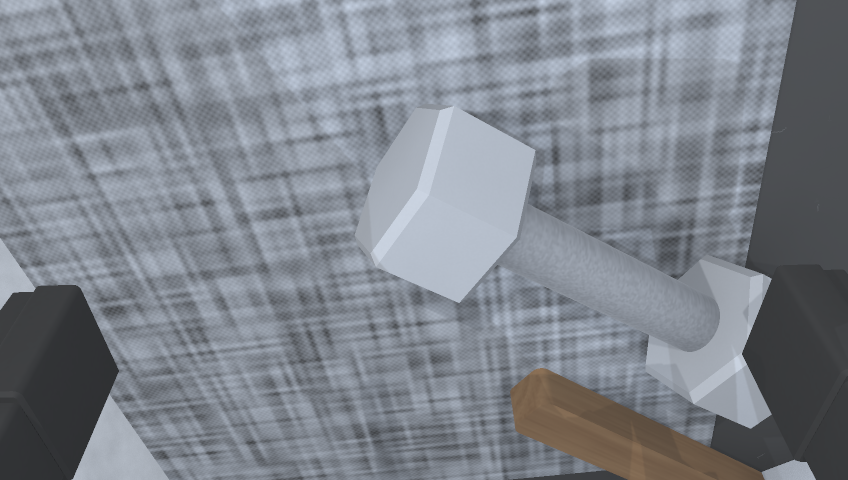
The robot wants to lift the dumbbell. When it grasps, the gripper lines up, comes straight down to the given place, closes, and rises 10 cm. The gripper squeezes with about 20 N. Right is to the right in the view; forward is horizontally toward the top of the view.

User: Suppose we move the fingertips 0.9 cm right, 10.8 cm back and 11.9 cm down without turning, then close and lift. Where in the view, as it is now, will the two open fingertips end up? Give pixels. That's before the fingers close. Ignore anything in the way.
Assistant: [320, 297] and [570, 290]

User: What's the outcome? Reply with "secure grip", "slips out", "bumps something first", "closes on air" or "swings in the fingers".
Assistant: bumps something first
